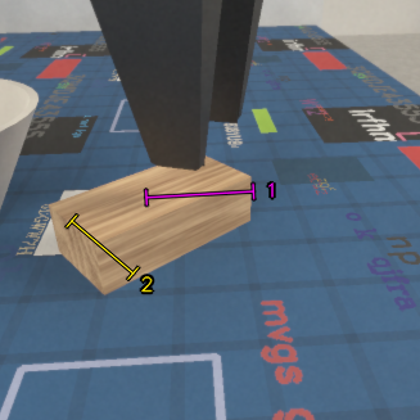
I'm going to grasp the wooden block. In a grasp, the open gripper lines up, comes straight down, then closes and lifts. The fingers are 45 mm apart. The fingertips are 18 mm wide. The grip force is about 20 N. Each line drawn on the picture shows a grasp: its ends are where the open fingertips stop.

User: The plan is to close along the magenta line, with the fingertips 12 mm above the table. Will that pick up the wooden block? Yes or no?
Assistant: No
